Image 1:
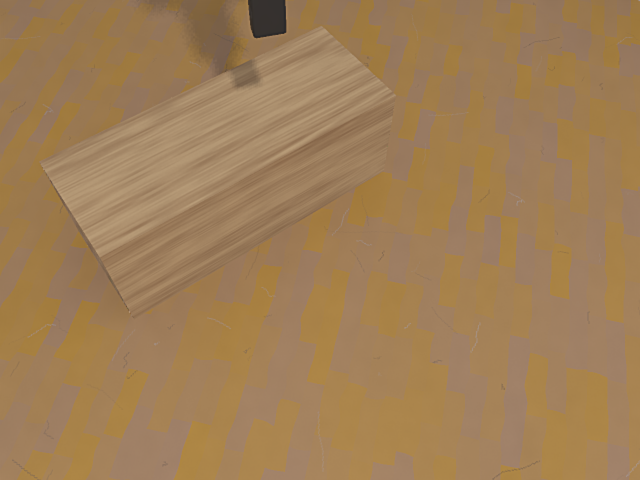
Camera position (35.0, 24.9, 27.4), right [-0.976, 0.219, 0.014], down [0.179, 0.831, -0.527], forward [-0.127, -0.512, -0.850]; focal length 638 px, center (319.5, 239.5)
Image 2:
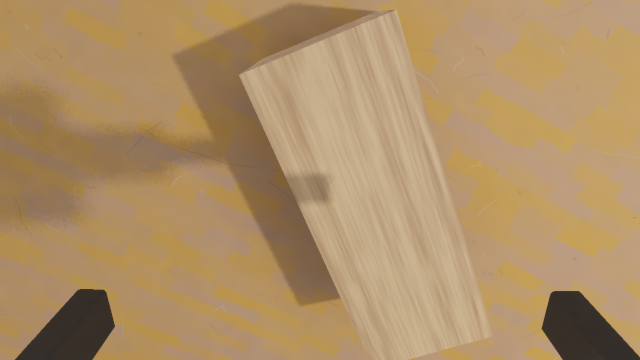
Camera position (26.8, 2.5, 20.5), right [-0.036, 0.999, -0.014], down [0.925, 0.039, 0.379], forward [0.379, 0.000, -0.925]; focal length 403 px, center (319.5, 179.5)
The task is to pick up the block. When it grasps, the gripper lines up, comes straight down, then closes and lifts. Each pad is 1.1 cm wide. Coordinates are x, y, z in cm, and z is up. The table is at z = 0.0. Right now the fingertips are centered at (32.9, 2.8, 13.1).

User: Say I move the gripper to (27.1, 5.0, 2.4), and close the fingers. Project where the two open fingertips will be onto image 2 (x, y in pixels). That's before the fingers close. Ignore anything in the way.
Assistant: (267, 27) and (501, 25)

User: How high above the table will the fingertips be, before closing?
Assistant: 2.4 cm

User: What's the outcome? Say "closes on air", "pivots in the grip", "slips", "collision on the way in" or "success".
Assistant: slips
